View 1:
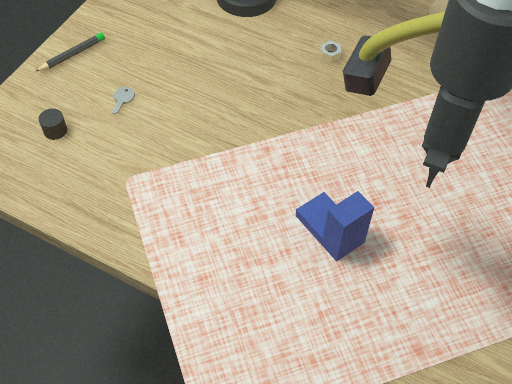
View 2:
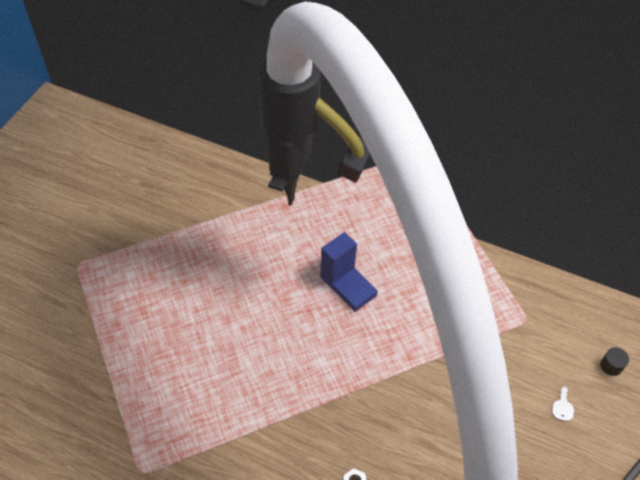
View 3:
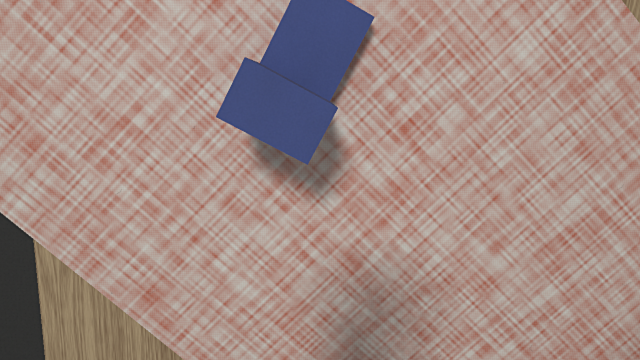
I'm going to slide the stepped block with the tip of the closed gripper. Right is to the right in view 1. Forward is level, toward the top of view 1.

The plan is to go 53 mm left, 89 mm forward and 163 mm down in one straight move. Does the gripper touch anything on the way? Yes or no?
Yes
